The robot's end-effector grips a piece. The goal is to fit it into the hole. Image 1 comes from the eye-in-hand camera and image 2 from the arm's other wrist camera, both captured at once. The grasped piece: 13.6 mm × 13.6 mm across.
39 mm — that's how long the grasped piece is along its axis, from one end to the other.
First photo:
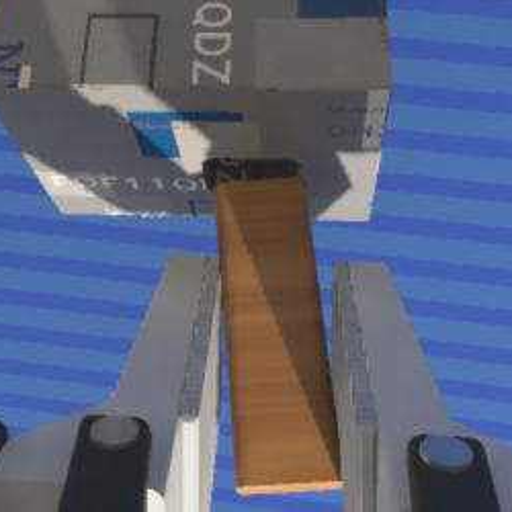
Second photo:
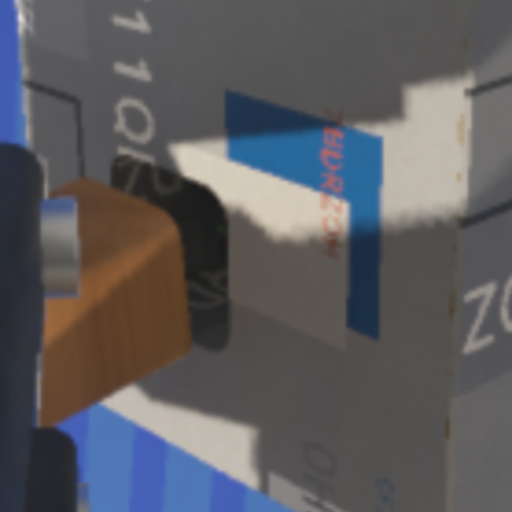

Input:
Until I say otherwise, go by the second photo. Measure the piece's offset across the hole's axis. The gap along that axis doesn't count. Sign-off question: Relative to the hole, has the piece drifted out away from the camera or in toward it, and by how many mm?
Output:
Out away from the camera, 2 mm
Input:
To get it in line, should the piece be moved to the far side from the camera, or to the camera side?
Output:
To the camera side, 2 mm.
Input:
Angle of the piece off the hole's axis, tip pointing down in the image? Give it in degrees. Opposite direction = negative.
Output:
-5
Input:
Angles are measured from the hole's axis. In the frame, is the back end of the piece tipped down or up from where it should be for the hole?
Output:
down
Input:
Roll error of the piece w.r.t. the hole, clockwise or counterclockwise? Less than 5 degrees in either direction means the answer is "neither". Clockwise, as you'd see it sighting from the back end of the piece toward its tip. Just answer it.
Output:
neither
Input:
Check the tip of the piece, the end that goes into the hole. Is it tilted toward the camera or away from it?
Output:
Toward the camera
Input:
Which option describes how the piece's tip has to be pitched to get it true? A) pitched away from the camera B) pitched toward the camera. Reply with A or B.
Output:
A
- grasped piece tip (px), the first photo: (259, 195)
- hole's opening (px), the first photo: (251, 176)
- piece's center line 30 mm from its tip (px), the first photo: (282, 412)
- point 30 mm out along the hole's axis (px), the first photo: (248, 391)
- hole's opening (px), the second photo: (168, 252)
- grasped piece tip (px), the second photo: (132, 265)
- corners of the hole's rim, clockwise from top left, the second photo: (108, 147), (227, 191), (230, 361), (116, 306)
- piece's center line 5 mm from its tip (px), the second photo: (86, 288)
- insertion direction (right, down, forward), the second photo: [0.78, -0.29, 0.55]
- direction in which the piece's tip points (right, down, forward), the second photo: [0.78, -0.38, 0.50]
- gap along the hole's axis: 2 mm
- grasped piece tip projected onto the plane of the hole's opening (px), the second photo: (153, 258)
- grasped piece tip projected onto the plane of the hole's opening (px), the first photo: (259, 181)
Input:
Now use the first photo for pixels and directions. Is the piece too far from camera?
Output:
Yes
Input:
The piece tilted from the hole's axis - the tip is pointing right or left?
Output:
left
